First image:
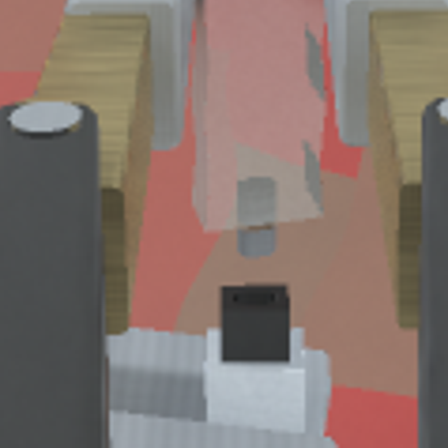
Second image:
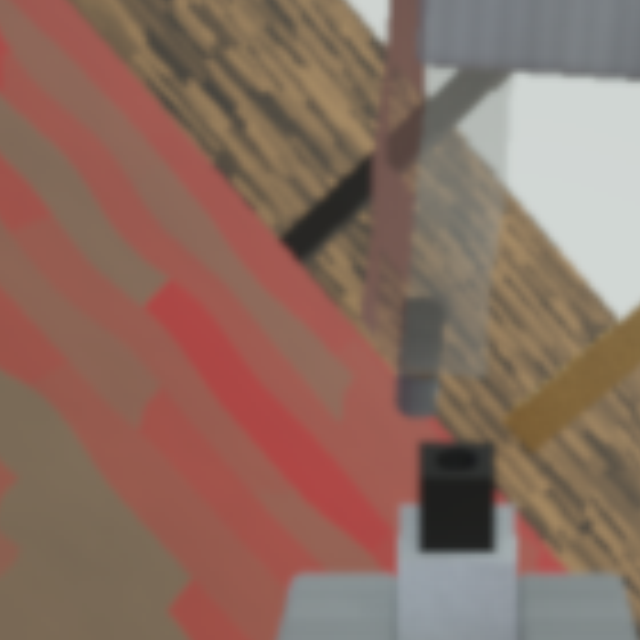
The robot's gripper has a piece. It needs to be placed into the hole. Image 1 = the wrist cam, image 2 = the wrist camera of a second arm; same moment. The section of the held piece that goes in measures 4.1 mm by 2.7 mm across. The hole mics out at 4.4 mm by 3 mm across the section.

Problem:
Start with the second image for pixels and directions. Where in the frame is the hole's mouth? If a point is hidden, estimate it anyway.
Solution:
[457, 459]
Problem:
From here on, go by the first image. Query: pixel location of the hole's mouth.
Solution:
[254, 297]
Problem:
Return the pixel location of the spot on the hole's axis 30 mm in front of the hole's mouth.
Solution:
[250, 19]
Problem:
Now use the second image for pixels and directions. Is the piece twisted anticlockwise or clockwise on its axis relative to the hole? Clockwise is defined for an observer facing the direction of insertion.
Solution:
anticlockwise
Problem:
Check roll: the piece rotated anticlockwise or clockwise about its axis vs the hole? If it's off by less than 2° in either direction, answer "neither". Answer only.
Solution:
anticlockwise
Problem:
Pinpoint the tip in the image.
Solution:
[414, 409]
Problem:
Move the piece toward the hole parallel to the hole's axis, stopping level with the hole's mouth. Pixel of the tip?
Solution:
[415, 457]
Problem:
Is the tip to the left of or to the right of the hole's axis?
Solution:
left
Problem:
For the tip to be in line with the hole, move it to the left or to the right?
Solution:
right
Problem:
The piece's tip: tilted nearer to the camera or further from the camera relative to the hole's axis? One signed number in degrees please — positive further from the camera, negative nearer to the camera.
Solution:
-1
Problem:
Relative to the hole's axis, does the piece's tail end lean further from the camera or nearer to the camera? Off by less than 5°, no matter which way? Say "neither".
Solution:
neither
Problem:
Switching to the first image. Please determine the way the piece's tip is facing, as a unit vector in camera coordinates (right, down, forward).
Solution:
[-0.01, 0.94, 0.35]
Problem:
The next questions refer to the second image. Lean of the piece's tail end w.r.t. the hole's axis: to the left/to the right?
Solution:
right
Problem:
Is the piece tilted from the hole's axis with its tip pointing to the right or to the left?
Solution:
left
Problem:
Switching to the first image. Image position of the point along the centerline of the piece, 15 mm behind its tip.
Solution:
[257, 121]
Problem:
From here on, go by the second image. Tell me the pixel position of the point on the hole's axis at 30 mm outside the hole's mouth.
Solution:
[457, 43]
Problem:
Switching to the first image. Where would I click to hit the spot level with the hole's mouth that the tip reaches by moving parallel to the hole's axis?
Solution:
[257, 283]
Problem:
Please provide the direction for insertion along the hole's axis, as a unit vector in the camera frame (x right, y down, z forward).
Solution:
[0.01, 0.97, 0.25]
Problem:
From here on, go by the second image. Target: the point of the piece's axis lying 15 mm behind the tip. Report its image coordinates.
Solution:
[434, 207]
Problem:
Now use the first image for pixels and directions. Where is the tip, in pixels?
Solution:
[256, 250]
